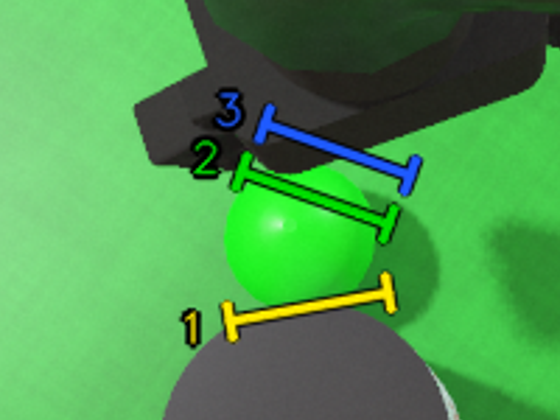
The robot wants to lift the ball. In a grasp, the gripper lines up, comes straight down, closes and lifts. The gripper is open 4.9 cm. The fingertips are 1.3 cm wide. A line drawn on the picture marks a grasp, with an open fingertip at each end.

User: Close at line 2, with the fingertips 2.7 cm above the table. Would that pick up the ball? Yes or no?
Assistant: Yes
